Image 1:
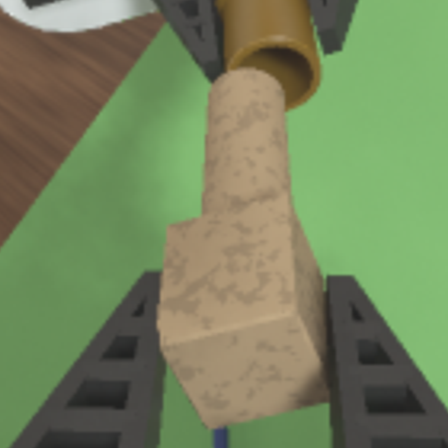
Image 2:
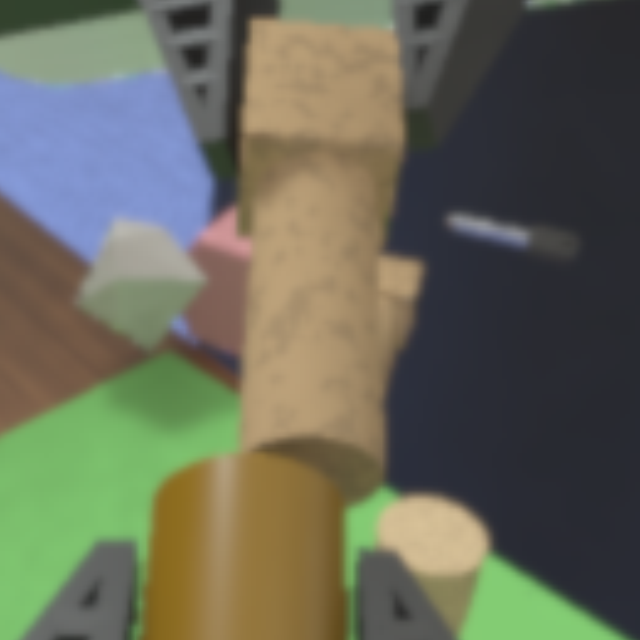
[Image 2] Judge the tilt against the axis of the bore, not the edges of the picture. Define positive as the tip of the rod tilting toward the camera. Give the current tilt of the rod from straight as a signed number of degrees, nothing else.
-4

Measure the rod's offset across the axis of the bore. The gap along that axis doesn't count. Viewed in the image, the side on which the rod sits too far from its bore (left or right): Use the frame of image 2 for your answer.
Right
